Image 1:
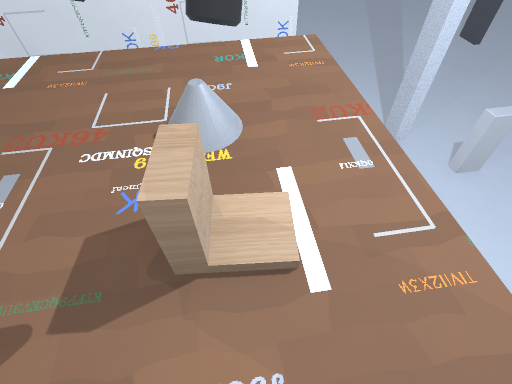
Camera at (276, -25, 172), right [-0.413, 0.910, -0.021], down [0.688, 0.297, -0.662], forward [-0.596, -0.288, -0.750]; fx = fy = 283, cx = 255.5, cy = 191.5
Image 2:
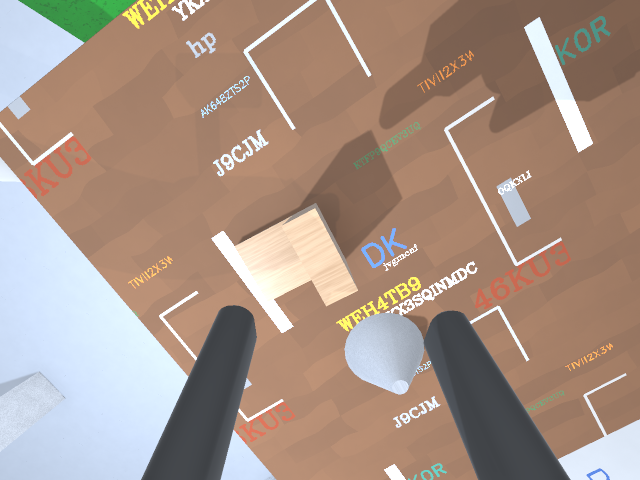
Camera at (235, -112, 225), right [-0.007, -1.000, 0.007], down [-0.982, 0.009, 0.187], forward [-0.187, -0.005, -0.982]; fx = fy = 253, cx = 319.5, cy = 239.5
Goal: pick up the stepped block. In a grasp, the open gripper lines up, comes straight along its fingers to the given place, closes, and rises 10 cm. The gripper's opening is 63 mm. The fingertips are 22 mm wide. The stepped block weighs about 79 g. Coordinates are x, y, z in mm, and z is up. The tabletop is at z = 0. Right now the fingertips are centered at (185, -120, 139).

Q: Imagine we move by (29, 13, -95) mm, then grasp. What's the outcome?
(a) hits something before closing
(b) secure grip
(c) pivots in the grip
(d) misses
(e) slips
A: b

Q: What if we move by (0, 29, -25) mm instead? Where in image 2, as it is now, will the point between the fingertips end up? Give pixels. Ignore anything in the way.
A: (275, 298)

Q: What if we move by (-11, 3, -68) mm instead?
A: (326, 287)

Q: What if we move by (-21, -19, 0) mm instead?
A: (389, 375)

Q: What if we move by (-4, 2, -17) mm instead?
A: (333, 314)
